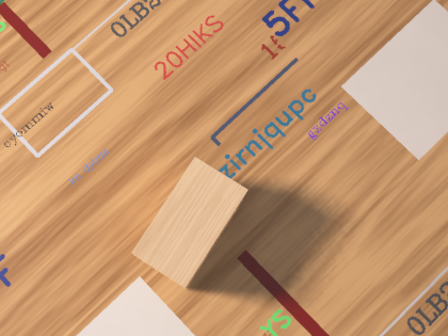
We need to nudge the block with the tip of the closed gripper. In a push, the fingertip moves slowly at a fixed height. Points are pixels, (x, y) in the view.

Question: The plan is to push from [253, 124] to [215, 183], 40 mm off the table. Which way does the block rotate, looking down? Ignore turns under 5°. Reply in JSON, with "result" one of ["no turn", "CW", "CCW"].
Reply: {"result": "no turn"}
